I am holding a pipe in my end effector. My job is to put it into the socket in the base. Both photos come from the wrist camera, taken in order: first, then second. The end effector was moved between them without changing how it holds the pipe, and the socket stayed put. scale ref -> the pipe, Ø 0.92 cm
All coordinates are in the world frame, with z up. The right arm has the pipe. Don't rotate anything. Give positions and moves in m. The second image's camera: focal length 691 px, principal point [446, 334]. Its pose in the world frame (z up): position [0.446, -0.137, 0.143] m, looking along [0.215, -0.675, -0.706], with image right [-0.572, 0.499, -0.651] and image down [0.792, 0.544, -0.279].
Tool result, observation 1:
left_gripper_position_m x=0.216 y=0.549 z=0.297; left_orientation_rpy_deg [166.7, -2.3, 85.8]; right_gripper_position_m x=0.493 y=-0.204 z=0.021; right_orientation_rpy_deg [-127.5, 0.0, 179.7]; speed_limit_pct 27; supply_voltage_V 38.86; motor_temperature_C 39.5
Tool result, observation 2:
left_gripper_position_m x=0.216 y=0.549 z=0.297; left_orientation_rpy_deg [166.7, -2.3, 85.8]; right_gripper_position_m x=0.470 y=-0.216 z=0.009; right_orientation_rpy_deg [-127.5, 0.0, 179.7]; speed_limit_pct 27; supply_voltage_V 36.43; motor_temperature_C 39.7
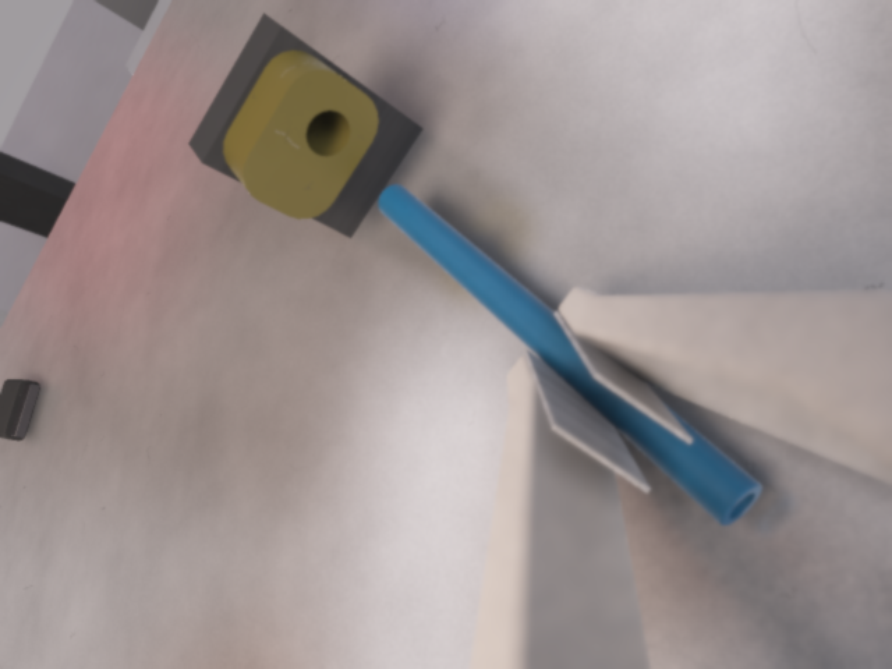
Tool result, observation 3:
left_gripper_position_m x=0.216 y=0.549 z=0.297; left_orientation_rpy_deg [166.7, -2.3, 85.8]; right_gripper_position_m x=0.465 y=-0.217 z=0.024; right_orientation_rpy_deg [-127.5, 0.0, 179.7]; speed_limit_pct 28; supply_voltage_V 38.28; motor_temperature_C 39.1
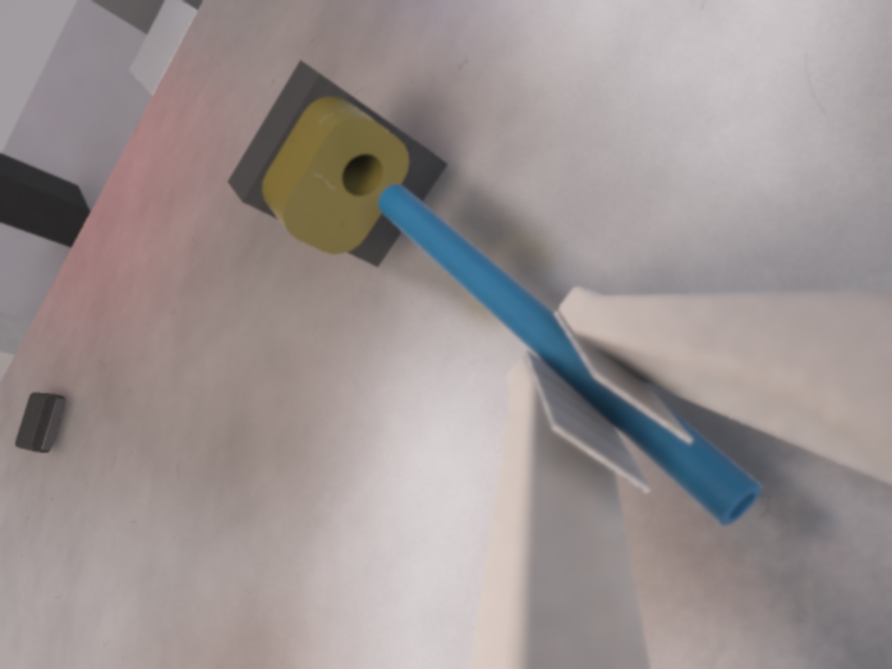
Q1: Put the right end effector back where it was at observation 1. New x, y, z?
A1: x=0.493 y=-0.204 z=0.021
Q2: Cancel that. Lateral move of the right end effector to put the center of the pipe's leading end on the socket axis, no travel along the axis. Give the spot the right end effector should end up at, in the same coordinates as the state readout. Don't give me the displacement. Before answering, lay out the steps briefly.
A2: Now at x=0.465 y=-0.217 z=0.024
Move by x=0.000 y=0.000 z=0.006
x: 0.465 + 0.000 = 0.465
y: -0.217 + 0.000 = -0.217
z: 0.024 + 0.006 = 0.030
Answer: x=0.465 y=-0.217 z=0.030
